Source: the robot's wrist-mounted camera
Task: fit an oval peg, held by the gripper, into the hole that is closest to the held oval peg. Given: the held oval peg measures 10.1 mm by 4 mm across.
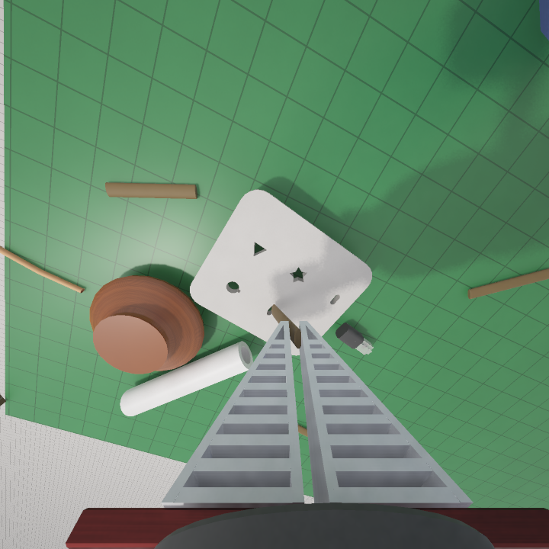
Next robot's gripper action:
Swing the oval peg's rear end 10 deg left and 19 deg to the far side, pivoting on its leading end. Twist it 34 deg clockwise, as seen from its rear end. Shift the oval peg 2.1 mm left and 2.6 mm to the far side. Then guide it straight in.
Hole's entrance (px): (271, 310)
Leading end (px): (274, 310)
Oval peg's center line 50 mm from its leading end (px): (290, 329)
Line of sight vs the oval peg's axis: 16 deg
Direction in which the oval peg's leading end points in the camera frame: [-0.19, -0.07, 0.98]
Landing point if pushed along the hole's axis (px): (274, 307)
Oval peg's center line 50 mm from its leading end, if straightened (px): (272, 356)
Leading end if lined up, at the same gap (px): (271, 313)
